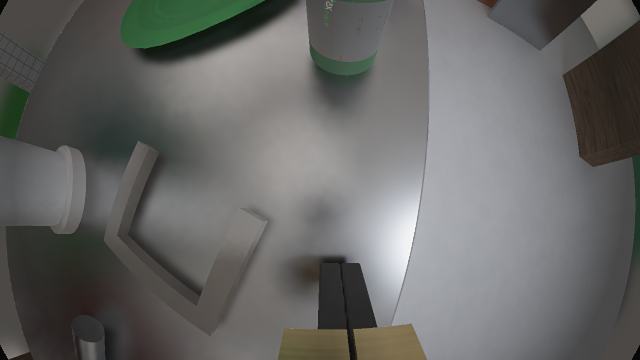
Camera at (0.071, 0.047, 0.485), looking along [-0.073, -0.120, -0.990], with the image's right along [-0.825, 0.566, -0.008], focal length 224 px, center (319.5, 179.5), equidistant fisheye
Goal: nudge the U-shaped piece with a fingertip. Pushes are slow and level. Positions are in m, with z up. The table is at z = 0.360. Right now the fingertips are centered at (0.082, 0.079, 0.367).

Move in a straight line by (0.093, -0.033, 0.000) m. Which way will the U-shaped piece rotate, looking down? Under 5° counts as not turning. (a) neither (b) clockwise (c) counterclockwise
b

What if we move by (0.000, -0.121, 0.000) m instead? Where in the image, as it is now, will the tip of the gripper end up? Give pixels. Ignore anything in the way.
(227, 100)
